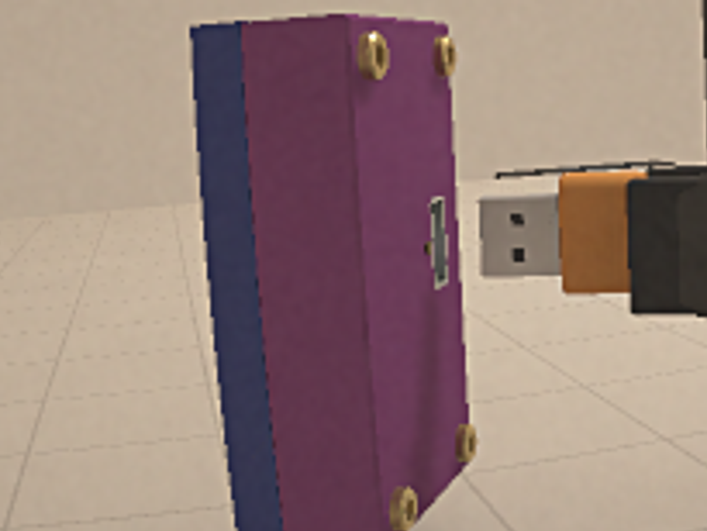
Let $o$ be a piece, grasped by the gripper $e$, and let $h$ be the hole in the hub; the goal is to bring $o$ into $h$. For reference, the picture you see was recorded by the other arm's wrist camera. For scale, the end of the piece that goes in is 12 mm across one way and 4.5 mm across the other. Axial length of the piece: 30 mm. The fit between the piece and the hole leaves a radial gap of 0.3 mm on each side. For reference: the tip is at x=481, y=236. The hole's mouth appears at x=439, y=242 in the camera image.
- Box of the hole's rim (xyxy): [431, 199, 446, 285]
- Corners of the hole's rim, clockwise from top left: x=431, y=203, x=442, y=199, x=446, y=279, x=435, y=285
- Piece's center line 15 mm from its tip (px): x=580, y=233
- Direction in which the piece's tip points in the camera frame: [-0.99, 0.03, 0.11]
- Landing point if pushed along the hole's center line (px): x=441, y=236
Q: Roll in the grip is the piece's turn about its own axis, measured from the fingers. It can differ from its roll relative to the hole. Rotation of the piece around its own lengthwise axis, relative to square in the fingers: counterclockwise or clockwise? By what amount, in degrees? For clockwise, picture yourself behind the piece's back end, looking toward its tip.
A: 0 degrees
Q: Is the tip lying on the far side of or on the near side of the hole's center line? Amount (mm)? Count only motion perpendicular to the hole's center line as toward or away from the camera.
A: 1.1 mm to the far side
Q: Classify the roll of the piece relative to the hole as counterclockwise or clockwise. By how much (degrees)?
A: 0 degrees
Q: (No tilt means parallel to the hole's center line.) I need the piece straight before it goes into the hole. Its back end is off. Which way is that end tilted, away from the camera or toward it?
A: Away from the camera.
